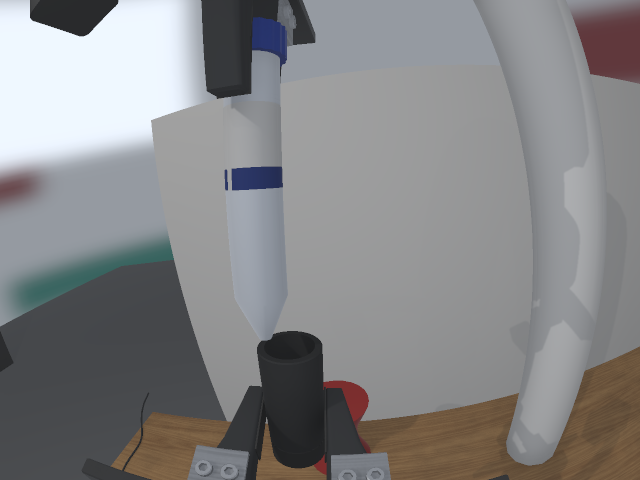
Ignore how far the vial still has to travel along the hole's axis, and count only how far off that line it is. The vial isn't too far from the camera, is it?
No, it isn't.

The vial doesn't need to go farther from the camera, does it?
Yes, it does.

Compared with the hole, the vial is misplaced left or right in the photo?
Left

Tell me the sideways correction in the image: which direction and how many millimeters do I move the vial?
Right, 7.4 mm
